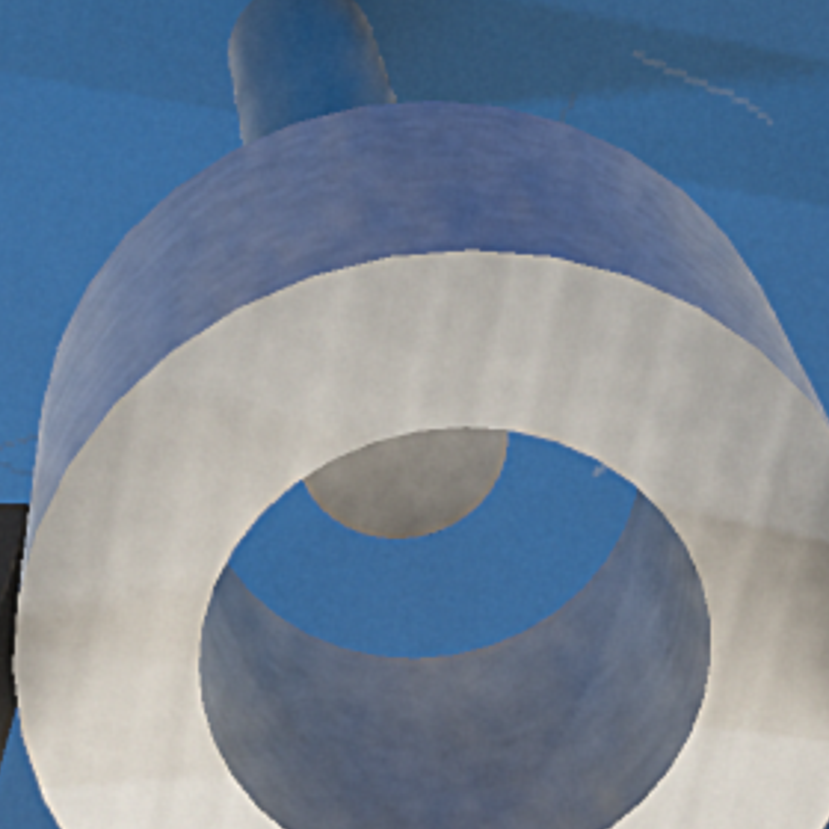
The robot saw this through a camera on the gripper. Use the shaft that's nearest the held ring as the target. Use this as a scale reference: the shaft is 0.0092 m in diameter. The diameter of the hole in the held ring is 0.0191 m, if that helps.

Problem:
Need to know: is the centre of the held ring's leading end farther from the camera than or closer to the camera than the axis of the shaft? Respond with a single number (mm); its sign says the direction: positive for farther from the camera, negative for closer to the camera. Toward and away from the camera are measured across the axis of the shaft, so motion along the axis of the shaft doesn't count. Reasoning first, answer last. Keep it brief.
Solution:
Leading end at [421, 462], shaft at [402, 442]
Gap along the axis ≈ 0.7 mm
Pushed straight on, it lands at [419, 454]
Its miss has a component of 16.1 px farther from the camera
Scale that way ≈ 21.04 px/mm
Offset = 16.1 / 21.04 = 0.8 mm
So: 0.8
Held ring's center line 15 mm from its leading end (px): [450, 628]
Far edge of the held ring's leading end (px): [503, 777]
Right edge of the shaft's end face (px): [505, 415]
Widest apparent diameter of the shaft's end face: 213 px
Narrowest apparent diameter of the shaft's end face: 192 px
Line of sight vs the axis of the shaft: 25°
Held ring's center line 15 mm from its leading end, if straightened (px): [465, 626]
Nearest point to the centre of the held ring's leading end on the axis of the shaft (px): [404, 449]
